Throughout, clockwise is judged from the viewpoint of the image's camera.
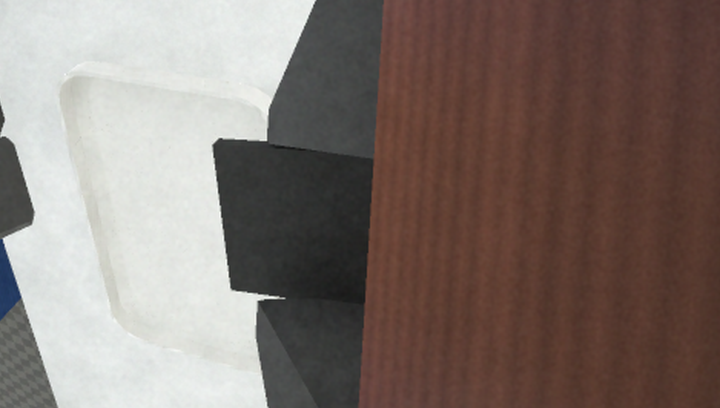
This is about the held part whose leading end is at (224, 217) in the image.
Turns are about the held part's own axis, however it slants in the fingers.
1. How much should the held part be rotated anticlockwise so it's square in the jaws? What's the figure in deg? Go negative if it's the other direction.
-24
